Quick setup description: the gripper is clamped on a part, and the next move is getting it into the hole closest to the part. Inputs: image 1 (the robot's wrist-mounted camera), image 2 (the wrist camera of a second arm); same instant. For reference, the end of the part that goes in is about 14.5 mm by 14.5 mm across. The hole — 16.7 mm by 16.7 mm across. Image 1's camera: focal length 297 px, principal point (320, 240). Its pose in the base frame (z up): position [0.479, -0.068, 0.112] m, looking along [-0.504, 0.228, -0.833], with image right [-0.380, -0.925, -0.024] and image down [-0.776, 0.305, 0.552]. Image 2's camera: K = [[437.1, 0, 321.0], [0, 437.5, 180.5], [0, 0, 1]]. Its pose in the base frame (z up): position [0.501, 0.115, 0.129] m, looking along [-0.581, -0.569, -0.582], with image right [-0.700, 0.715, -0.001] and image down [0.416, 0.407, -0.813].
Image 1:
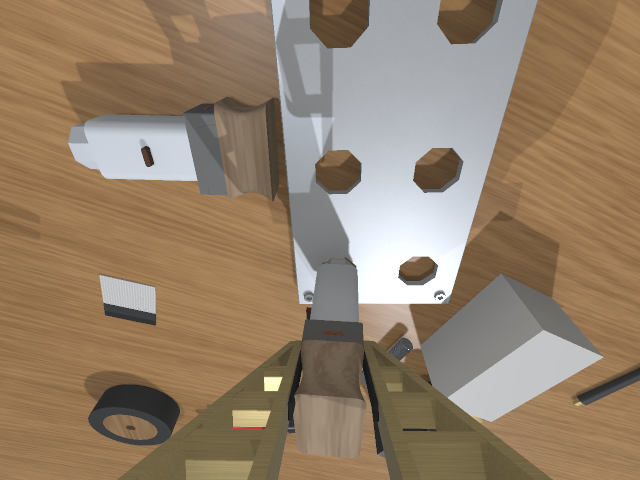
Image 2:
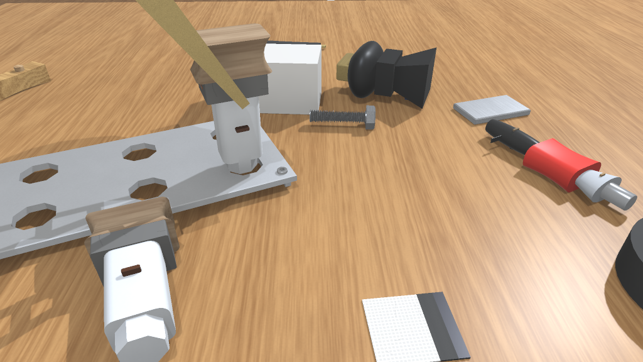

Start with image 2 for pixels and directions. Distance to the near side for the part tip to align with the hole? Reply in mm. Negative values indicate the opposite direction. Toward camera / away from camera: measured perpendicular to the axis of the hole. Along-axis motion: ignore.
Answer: -0.4

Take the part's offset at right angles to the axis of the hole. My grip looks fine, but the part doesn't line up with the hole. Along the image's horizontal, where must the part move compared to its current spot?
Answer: To the right of it.

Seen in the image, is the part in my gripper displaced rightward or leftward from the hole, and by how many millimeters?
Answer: Leftward, 1.6 mm

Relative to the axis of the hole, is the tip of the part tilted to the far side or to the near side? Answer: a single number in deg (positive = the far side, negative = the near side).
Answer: 4

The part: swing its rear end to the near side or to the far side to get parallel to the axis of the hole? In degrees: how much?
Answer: Far side, 4°
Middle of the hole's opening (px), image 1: (337, 272)
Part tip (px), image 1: (337, 270)
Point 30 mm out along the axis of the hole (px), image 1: (339, 324)
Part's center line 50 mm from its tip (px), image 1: (331, 373)
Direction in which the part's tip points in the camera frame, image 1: [0.09, -0.55, 0.83]
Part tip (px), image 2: (241, 164)
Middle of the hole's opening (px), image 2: (244, 165)
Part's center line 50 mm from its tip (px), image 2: (231, 71)
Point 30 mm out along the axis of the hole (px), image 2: (238, 110)
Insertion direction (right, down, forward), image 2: [0.00, 0.81, 0.58]
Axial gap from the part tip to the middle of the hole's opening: 0.6 mm
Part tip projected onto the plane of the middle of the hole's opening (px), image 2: (241, 165)
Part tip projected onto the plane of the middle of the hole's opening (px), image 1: (337, 269)
